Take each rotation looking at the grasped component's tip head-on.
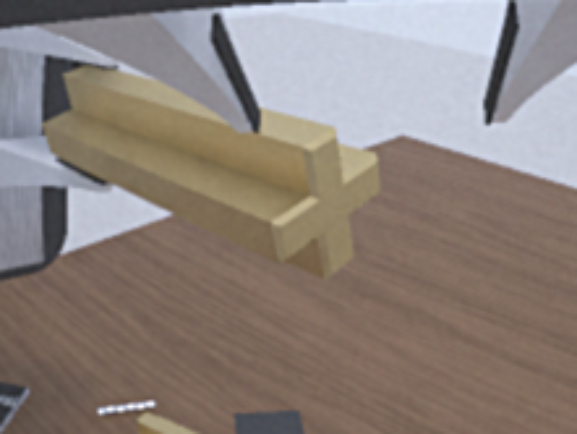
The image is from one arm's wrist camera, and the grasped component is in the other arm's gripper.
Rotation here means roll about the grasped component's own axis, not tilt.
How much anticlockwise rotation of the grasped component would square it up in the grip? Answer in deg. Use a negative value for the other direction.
-19
